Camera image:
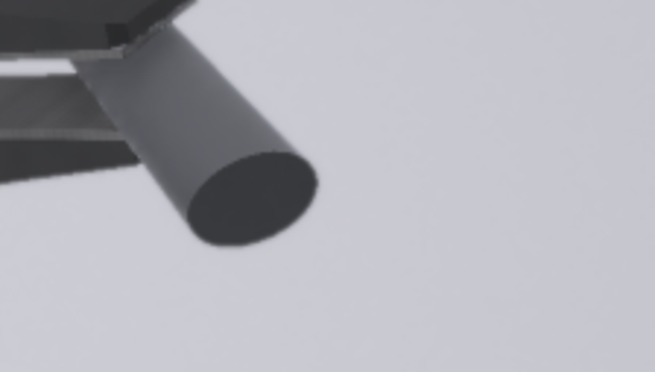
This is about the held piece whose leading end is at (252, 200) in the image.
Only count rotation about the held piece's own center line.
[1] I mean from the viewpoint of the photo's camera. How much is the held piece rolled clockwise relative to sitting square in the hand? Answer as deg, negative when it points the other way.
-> -6
